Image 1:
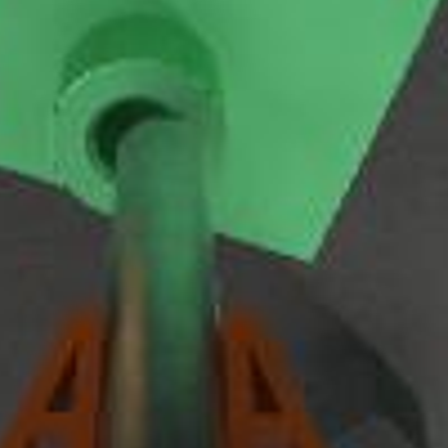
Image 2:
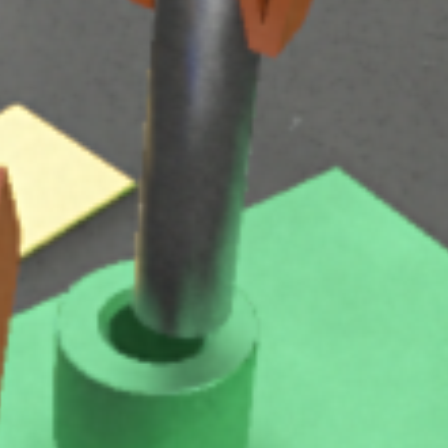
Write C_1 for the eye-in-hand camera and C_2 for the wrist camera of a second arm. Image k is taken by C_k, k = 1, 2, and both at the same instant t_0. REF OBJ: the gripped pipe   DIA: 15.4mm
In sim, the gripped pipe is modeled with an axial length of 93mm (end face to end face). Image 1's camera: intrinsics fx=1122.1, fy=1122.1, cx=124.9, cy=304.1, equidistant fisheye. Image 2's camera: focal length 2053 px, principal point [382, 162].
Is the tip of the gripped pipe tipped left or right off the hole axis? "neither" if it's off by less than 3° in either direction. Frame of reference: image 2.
neither

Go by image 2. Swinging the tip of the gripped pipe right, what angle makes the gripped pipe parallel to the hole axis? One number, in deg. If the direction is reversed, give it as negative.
1

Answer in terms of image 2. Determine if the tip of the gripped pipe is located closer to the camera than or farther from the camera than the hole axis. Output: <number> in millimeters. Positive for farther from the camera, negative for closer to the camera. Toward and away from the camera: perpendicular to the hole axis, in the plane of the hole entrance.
-1.9

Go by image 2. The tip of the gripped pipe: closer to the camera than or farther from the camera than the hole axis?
Closer
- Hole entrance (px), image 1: [138, 143]
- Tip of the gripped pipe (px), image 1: [161, 158]
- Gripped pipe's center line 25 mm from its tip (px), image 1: [161, 231]
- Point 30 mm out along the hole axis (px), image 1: [134, 232]
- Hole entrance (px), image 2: [157, 322]
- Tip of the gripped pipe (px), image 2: [182, 304]
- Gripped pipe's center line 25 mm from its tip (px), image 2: [194, 174]
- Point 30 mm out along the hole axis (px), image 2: [167, 170]
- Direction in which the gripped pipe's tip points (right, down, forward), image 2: [-0.13, 0.80, 0.58]
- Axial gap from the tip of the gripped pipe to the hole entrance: 5.7 mm
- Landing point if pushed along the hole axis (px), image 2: [180, 332]
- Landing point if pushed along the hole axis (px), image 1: [161, 143]
